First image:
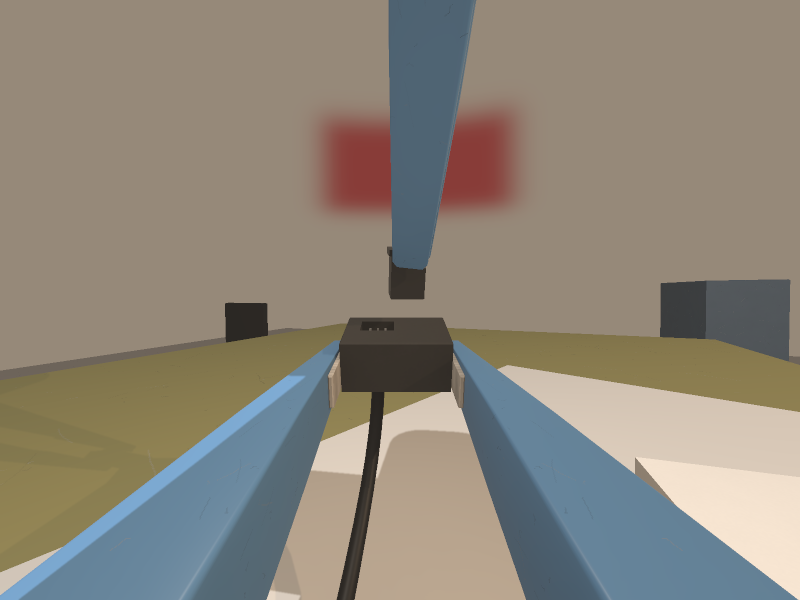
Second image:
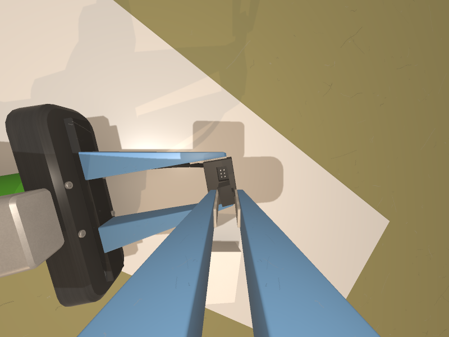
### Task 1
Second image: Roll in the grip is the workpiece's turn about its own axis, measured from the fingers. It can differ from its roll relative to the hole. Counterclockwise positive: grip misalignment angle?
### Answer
+15°
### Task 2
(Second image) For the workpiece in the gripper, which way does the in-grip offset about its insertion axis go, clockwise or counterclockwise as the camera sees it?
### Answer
counterclockwise
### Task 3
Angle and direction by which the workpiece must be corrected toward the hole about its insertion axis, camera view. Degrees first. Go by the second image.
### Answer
6° clockwise
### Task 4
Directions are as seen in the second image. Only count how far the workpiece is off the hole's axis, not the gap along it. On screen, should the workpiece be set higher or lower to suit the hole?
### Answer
higher
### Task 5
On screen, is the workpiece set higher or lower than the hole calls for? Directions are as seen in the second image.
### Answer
lower
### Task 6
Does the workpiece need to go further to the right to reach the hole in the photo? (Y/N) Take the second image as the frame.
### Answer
N
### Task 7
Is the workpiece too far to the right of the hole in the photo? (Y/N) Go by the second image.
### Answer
Y
